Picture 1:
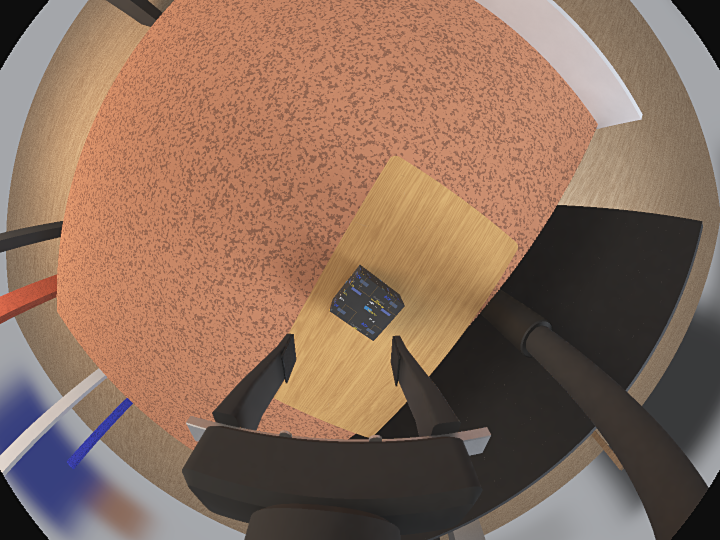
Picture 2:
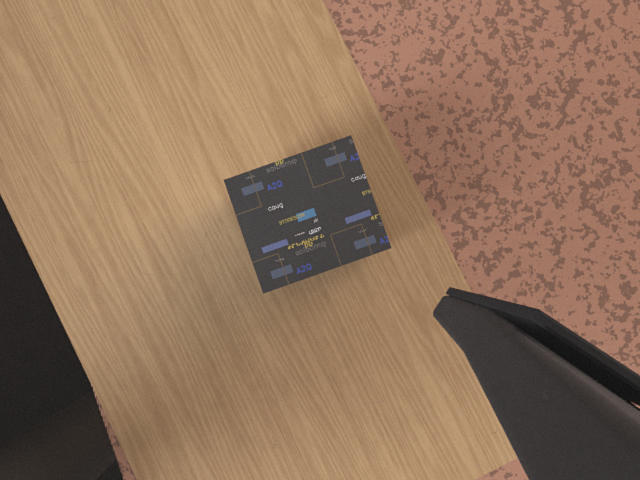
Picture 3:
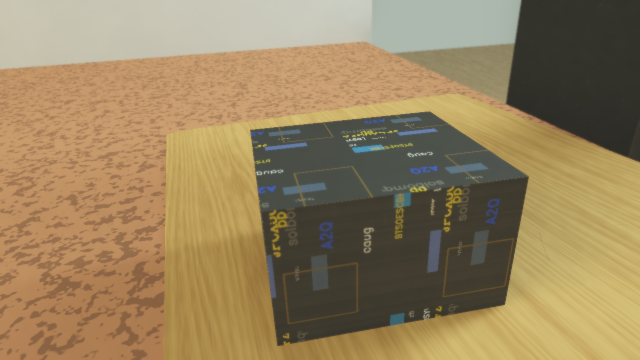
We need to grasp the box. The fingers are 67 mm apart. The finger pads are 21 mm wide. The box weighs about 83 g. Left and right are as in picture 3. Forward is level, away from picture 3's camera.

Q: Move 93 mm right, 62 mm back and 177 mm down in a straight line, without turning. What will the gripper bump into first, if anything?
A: Nothing
